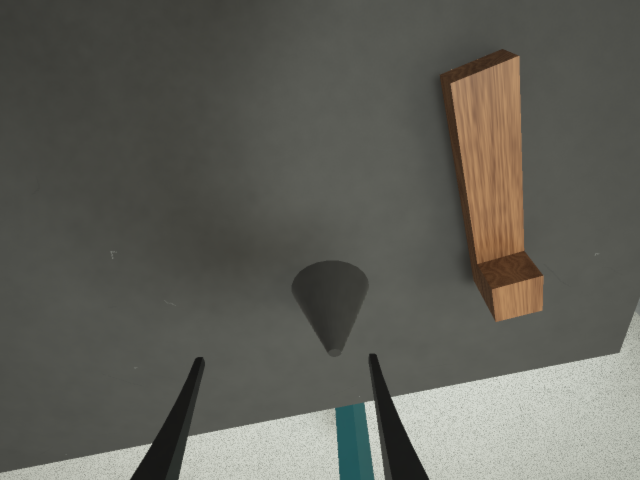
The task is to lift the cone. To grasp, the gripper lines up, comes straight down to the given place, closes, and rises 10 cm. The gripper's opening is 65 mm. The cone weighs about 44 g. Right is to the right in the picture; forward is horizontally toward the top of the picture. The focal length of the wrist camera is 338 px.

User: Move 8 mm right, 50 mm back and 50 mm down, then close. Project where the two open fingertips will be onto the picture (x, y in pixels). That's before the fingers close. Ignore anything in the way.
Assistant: (255, 330) and (362, 328)

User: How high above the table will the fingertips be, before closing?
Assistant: 42 mm

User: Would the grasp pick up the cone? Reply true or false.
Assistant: false
